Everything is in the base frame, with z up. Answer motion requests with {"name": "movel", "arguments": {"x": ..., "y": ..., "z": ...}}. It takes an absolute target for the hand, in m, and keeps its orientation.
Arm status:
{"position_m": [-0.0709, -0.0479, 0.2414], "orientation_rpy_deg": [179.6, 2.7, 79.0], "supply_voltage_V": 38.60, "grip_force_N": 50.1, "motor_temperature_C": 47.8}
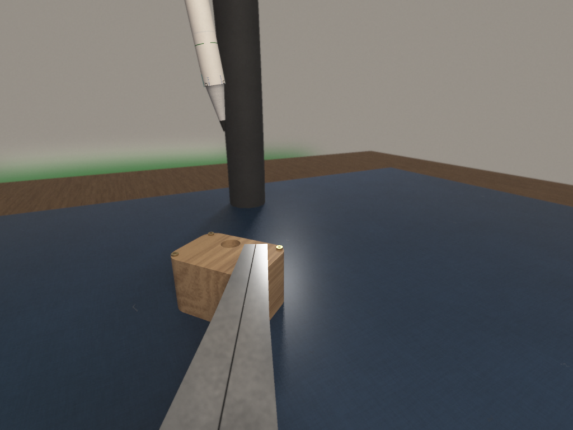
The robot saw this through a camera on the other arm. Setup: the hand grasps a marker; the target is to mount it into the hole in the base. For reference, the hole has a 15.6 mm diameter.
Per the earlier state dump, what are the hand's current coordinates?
[-0.0709, -0.0479, 0.2414]
